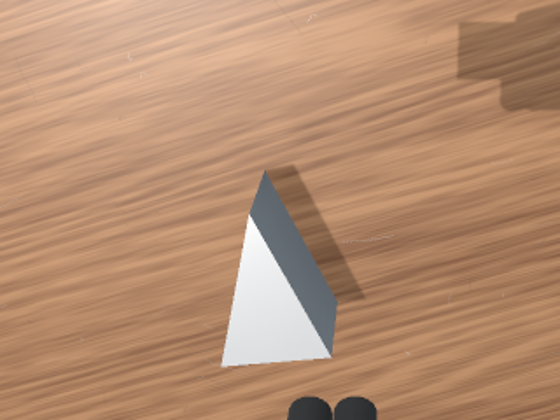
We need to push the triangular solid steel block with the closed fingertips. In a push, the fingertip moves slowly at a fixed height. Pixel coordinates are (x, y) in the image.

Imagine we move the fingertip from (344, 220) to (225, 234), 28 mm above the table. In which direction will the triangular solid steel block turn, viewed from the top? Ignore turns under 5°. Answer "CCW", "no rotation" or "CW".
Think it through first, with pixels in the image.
In the image, it goes mostly left.
The center of mass is at (274, 287). Projected to the push's height, it's at (271, 300).
The push's line passes above the center of mass.
Pushing left, above the center of mass, turns it counterclockwise.
Answer: CCW
